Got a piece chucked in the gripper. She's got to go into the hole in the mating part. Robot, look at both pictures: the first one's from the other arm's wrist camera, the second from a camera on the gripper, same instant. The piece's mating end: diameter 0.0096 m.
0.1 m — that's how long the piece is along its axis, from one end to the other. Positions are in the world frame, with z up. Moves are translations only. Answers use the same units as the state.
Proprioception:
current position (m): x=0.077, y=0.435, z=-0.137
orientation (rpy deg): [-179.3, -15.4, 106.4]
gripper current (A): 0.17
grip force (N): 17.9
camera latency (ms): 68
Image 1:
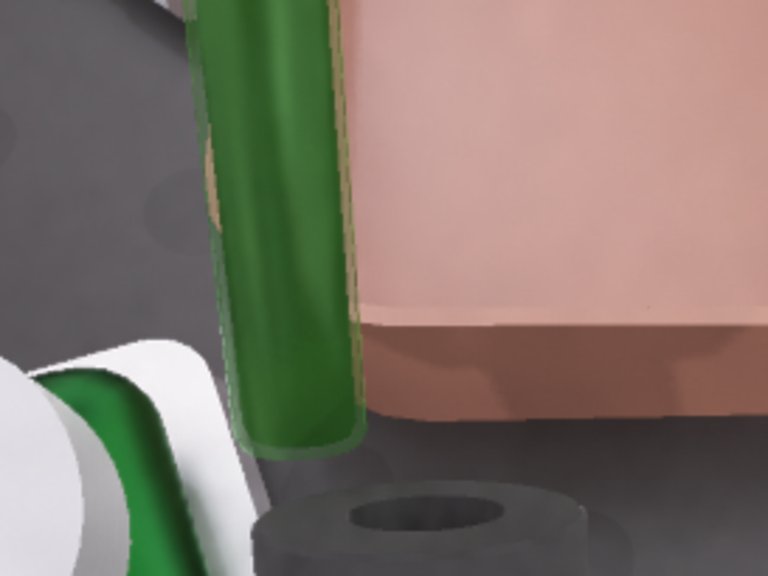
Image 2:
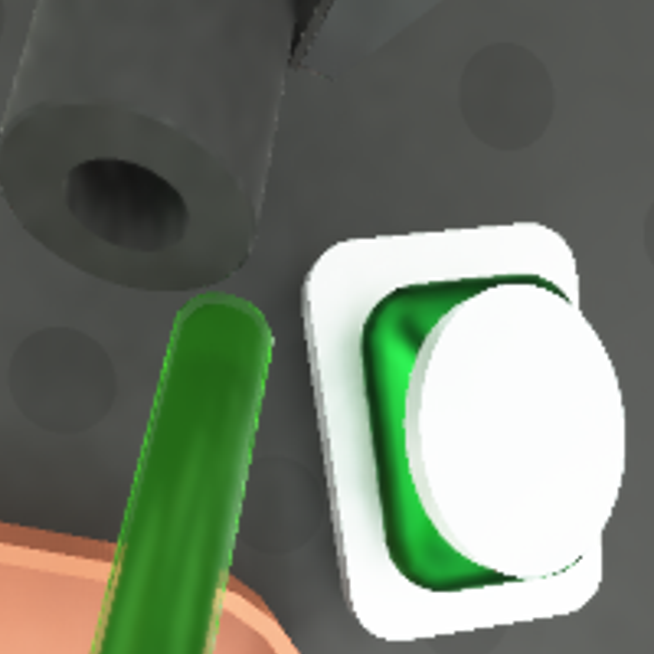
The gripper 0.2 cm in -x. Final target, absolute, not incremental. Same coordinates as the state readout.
x=0.075, y=0.435, z=-0.137
